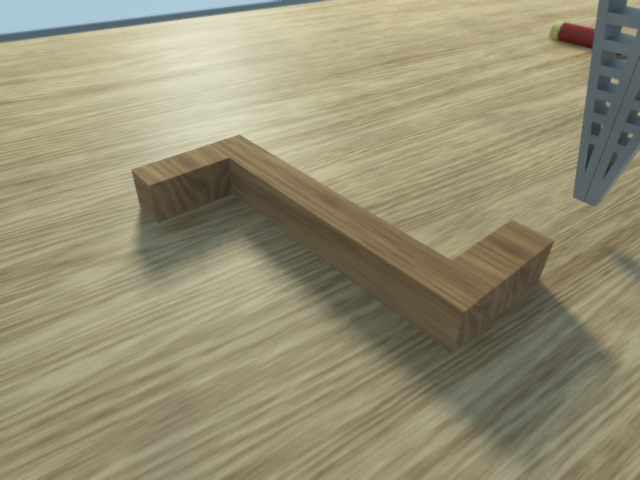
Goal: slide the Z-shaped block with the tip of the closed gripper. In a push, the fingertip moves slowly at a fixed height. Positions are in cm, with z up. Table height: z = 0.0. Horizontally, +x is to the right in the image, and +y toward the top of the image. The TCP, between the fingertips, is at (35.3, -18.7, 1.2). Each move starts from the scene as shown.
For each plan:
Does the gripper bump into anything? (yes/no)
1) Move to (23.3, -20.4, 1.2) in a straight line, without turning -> yes
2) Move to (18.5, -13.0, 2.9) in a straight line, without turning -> no
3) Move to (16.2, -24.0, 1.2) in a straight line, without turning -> yes
